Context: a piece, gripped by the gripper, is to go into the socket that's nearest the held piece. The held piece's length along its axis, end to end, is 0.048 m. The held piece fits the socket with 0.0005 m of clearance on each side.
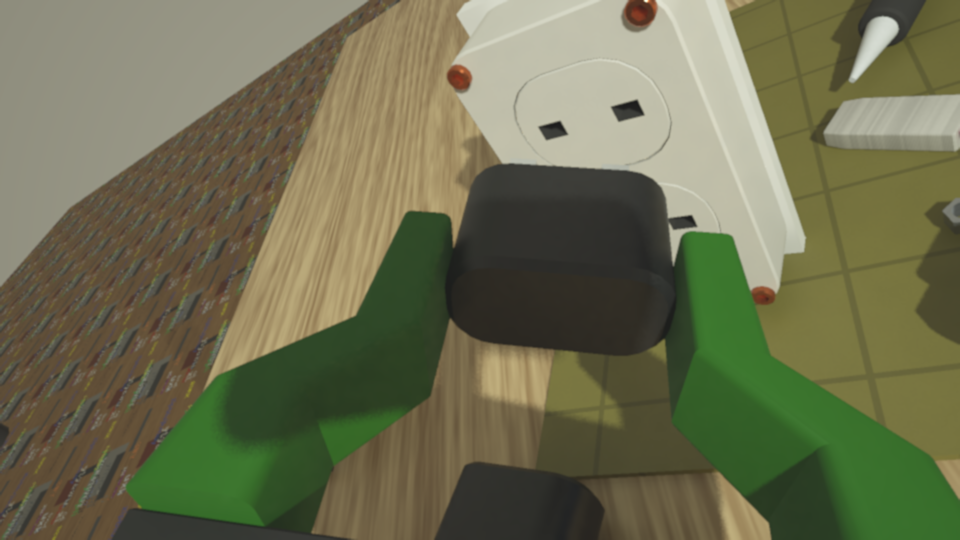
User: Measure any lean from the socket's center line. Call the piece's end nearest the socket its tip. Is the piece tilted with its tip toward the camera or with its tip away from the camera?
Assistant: It's tilted 12° with its tip away from the camera.
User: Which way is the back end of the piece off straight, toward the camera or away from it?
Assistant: Toward the camera, by 12°.
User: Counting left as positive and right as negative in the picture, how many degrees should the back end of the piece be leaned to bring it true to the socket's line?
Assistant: 11°
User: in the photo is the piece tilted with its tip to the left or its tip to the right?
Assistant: left
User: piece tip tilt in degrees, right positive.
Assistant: -11
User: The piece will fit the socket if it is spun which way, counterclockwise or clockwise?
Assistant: counterclockwise
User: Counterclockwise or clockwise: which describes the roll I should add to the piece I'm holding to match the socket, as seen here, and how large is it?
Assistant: Counterclockwise, 30°.
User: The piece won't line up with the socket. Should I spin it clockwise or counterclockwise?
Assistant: Spin it 30° counterclockwise.
